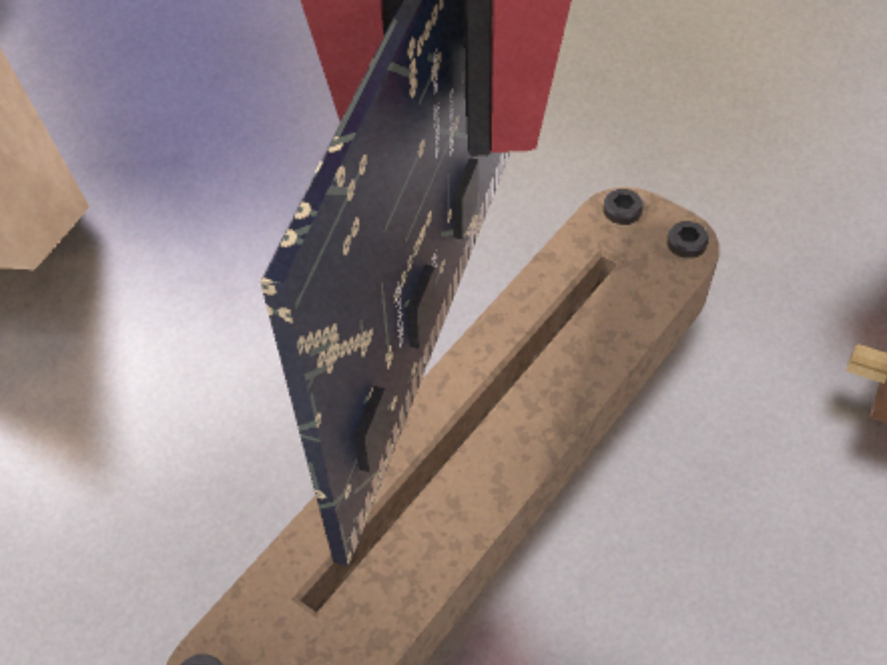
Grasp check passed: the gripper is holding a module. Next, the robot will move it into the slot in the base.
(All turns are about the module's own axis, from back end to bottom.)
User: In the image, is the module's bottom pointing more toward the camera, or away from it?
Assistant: Away

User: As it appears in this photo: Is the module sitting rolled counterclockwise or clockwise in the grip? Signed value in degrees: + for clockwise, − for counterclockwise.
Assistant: 19

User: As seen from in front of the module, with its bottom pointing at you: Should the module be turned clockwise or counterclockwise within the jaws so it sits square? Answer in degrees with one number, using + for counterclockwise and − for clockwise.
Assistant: -19

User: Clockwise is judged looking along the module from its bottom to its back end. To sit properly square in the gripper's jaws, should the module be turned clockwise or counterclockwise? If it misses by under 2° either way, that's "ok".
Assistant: Clockwise

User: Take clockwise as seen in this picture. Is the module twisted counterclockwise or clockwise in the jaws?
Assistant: Clockwise
